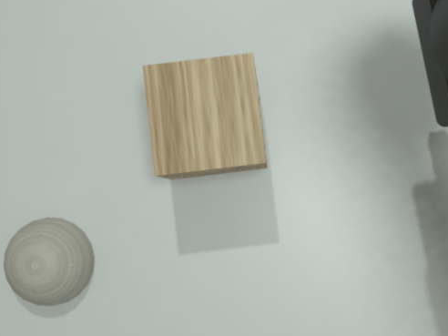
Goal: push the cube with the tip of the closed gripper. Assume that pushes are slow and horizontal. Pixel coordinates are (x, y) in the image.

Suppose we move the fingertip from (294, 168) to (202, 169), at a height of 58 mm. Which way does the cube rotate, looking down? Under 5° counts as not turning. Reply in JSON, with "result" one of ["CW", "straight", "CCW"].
{"result": "CW"}

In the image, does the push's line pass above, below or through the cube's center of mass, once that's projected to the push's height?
Below it

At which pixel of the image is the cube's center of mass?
(209, 120)
